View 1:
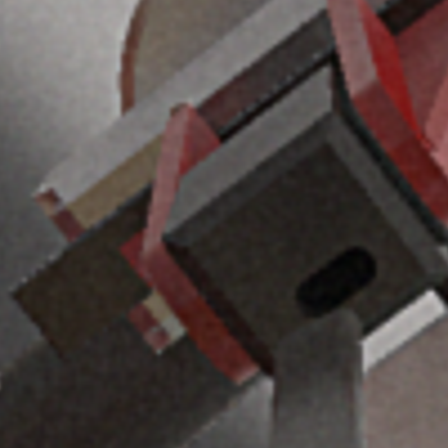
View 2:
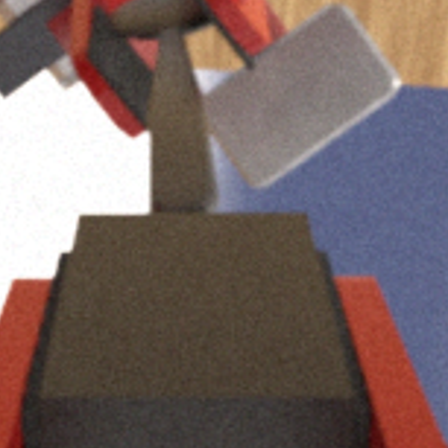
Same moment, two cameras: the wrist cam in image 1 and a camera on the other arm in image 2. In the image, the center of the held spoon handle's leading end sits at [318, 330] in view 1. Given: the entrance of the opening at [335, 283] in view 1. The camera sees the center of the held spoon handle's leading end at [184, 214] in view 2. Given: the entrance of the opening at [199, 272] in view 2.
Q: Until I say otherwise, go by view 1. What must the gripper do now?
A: Twist the held spoon handle 9° counterclockwise, as seen from its rear end. Move the held spoon handle 2.1 mm right. Then slide it straight in.

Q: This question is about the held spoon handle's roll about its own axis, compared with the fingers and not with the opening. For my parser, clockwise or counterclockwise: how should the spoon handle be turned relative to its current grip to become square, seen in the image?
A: clockwise

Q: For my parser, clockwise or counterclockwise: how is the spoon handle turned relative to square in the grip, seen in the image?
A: counterclockwise
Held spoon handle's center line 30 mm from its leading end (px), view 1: [317, 407]
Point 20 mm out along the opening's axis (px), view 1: [337, 319]
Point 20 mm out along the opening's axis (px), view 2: [198, 217]
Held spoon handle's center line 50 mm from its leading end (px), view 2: [177, 113]
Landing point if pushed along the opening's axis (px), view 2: [184, 281]
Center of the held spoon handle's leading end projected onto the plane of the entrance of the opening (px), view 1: [318, 284]

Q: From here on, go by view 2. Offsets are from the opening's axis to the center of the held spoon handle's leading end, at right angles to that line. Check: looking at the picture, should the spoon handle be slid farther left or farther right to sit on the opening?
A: Farther right
